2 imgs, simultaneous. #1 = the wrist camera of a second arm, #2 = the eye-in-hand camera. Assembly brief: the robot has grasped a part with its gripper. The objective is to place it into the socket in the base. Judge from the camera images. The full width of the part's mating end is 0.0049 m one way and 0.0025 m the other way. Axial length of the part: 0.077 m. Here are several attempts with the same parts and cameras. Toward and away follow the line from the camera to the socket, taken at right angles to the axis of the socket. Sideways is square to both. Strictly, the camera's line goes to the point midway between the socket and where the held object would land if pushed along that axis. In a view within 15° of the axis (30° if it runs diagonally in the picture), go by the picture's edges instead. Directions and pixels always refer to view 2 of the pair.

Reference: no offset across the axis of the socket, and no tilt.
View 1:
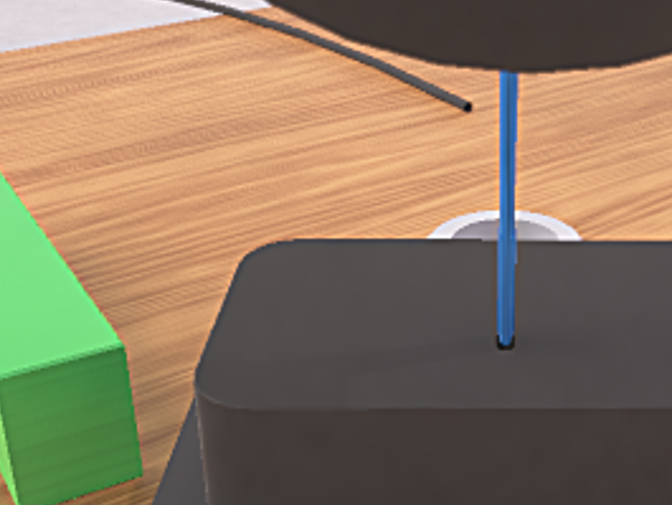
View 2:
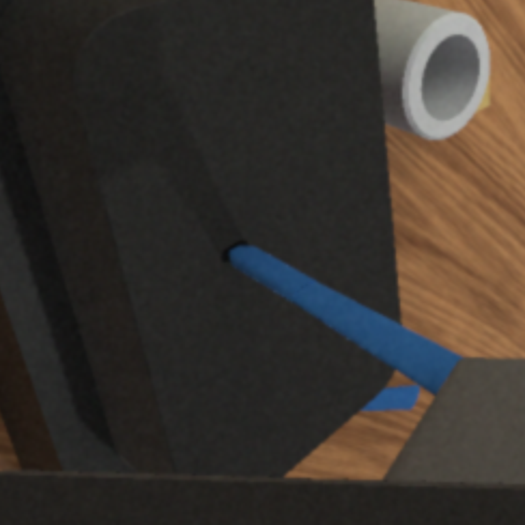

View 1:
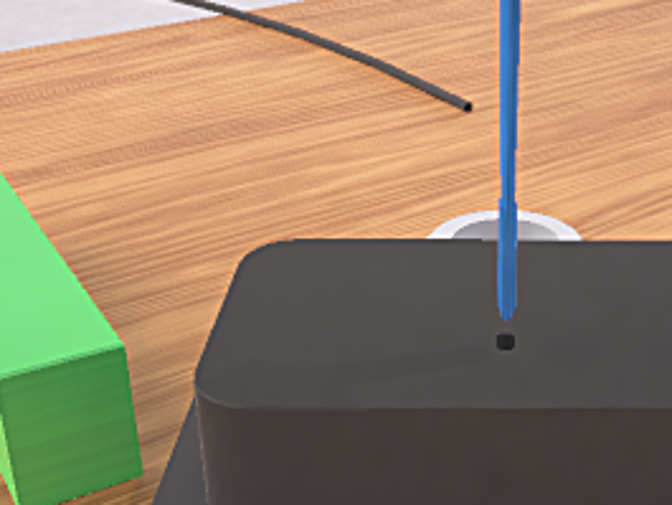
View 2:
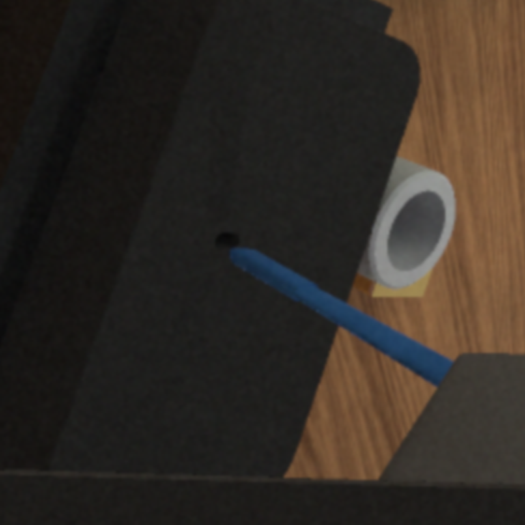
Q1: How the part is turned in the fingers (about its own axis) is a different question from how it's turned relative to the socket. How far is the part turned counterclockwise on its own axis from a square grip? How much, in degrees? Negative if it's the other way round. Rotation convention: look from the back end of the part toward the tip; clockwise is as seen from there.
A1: -29
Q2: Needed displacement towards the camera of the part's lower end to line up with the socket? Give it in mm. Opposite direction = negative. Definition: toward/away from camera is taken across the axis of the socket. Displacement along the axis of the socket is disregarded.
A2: -2
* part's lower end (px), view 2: x=235, y=251

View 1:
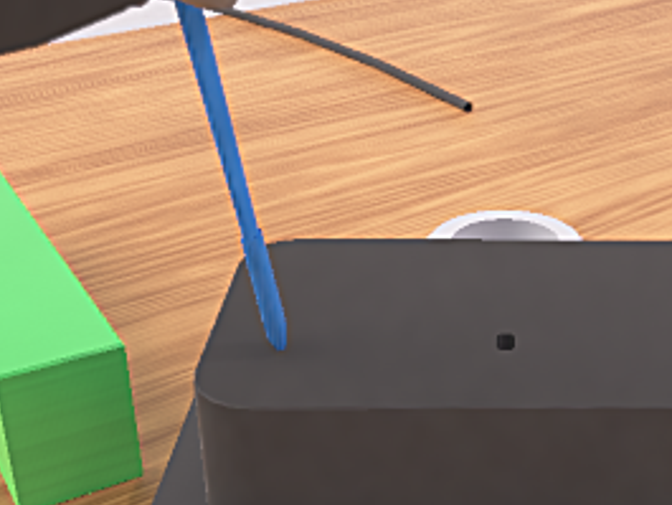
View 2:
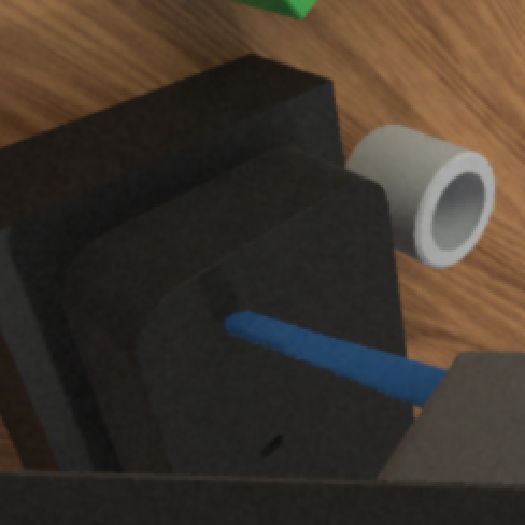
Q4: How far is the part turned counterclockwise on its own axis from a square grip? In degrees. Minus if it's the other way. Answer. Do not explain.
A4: +1
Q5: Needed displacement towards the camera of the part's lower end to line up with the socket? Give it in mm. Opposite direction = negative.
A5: -31
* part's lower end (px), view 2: x=230, y=319

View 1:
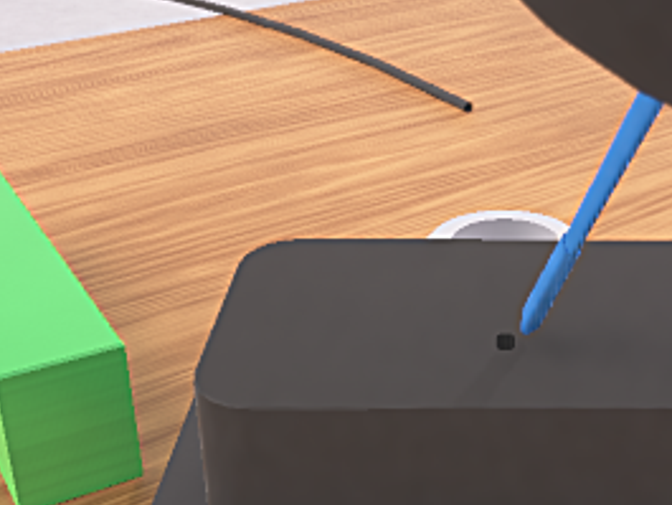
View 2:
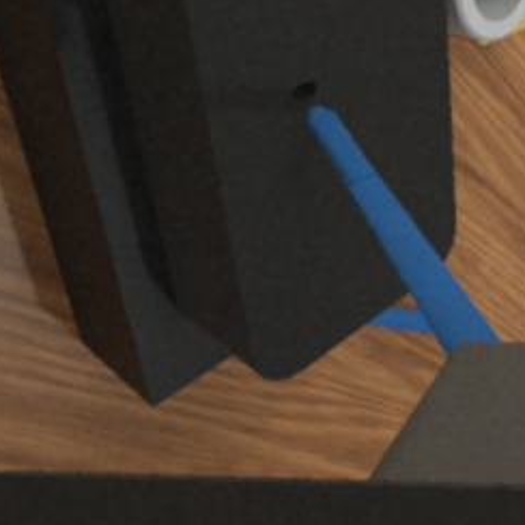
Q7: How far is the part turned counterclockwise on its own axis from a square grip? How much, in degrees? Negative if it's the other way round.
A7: +2
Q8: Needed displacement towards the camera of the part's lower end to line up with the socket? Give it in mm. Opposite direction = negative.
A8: +2
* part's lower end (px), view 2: x=315, y=109
